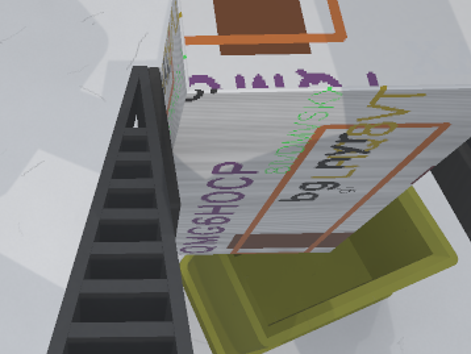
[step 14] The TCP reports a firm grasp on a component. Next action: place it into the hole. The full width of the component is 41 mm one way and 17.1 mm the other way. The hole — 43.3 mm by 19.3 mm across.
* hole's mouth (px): [333, 246]
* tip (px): [232, 217]
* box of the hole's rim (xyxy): [229, 176, 437, 325]
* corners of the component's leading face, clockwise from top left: [142, 183], [314, 181], [329, 252], [146, 255]
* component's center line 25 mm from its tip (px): [256, 178]
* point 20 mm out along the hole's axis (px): [369, 225]
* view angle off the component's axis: 21.1 degrees
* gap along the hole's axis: 0.10 cm
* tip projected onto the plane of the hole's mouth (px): [232, 218]
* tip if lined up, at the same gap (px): [335, 245]
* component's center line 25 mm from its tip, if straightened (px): [259, 184]
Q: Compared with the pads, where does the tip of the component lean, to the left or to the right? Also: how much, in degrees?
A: 1.2 degrees right
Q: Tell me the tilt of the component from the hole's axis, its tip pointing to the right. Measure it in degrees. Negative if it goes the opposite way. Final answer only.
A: 1.3
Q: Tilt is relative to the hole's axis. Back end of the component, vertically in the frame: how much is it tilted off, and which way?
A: 3.0°, up
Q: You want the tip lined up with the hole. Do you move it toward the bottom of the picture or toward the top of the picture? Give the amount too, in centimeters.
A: 0.66 cm down
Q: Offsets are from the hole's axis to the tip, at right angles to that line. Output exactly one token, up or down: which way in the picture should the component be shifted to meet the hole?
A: down
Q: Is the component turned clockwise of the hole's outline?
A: Yes.
